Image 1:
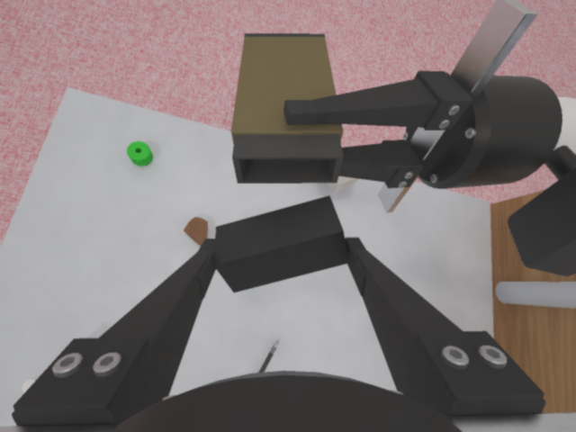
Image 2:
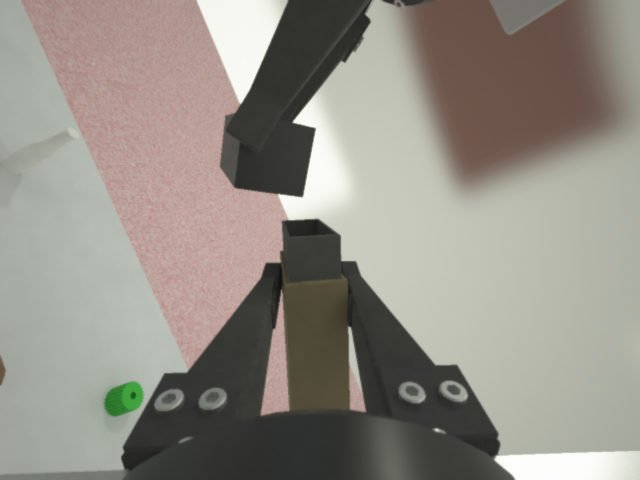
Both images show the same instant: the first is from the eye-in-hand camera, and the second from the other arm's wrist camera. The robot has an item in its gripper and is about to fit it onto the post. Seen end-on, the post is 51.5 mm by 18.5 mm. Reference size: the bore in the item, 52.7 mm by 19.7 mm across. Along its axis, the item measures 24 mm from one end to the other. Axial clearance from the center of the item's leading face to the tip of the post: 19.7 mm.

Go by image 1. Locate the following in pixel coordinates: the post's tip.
(287, 171)
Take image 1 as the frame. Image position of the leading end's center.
(278, 226)
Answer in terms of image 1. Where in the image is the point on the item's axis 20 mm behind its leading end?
(283, 258)
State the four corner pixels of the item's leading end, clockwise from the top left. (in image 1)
(215, 226), (329, 194), (335, 227), (233, 254)
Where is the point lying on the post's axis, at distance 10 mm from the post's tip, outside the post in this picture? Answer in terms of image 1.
(288, 186)
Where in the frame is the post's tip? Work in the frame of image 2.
(305, 226)
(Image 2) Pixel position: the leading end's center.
(254, 180)
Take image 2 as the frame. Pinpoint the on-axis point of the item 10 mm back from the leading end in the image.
(258, 155)
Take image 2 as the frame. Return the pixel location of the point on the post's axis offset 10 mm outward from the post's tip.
(304, 202)
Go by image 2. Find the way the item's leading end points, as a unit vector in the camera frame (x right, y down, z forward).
[-0.20, 0.94, 0.26]
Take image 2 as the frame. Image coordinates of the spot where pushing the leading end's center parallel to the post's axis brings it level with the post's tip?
(258, 227)
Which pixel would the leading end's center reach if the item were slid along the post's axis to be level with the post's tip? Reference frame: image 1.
(278, 196)
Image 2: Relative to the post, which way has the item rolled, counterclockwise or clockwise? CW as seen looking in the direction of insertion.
Counterclockwise
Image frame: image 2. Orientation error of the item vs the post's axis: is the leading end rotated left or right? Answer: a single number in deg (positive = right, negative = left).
-12.5
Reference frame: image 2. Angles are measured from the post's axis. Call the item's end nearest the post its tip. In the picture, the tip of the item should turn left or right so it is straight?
right
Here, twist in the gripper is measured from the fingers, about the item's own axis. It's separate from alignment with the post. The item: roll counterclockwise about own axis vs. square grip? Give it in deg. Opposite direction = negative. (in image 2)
13.9
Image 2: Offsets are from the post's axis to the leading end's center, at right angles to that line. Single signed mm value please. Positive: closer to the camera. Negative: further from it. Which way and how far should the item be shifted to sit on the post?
4.3
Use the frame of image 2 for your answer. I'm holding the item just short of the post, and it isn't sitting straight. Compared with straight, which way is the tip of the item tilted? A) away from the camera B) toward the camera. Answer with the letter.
A
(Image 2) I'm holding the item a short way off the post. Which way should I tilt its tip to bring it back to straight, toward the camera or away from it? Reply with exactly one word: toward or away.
toward
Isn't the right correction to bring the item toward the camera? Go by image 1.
Yes
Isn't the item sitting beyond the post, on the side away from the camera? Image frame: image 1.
Yes
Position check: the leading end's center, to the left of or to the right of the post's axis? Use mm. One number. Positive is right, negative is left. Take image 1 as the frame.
-5.0
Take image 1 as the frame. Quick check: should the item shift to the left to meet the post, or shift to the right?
It should shift to the right.
